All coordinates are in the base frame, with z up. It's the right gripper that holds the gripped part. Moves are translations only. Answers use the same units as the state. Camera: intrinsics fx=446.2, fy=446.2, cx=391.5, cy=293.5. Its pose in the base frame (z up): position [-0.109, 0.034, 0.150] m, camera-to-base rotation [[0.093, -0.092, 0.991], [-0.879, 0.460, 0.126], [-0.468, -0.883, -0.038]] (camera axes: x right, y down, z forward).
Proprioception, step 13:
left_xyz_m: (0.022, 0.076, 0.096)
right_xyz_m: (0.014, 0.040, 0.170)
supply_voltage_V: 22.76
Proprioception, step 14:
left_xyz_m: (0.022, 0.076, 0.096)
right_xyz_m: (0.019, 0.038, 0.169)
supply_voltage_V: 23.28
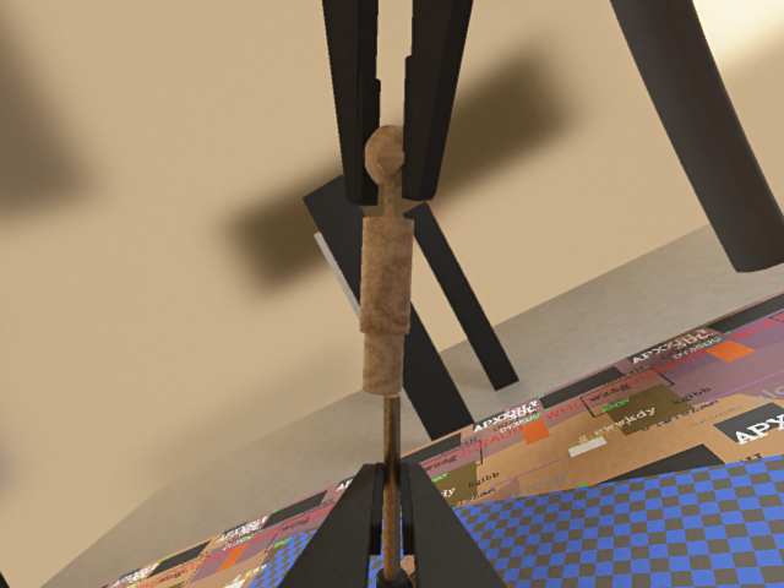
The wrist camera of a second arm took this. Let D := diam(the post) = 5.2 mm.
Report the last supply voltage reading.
23.28 V
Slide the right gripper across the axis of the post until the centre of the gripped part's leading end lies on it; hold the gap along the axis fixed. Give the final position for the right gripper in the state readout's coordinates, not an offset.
(0.022, 0.036, 0.168)
